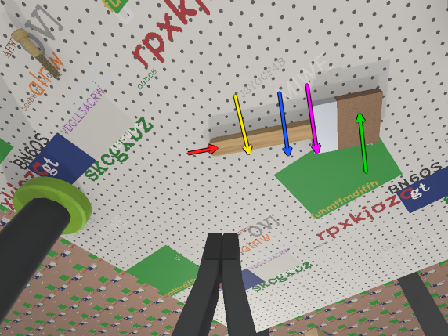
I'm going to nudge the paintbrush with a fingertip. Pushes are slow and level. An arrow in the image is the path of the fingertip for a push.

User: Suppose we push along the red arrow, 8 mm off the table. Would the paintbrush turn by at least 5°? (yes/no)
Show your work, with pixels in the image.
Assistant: The push goes from (188, 153) to (216, 148).
In the image, it goes mostly right.
The center of mass is at (312, 128).
The push's line passes through the center of mass.
Pushing right, through the center of mass, slides it with almost no turn.
Answer: no
